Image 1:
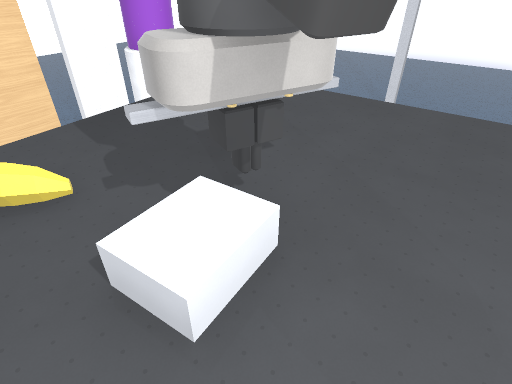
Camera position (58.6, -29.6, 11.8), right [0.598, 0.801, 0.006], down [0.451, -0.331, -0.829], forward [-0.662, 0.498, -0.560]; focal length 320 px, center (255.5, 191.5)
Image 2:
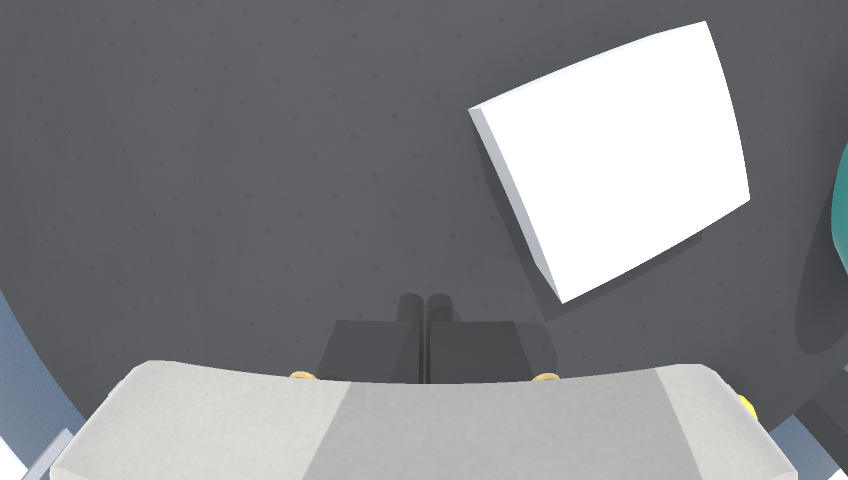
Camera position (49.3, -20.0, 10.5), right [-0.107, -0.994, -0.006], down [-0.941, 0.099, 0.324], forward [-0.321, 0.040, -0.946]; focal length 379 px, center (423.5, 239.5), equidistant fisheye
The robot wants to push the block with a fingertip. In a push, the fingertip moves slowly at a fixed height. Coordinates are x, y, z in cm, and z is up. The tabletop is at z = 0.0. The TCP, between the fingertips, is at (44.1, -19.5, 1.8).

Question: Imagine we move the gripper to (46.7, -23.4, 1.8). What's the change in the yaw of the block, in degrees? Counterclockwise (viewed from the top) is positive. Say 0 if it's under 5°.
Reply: 0

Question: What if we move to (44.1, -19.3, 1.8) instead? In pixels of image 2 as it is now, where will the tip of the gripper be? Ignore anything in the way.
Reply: (418, 319)

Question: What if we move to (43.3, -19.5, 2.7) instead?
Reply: (428, 365)

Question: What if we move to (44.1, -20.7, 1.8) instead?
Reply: (471, 314)
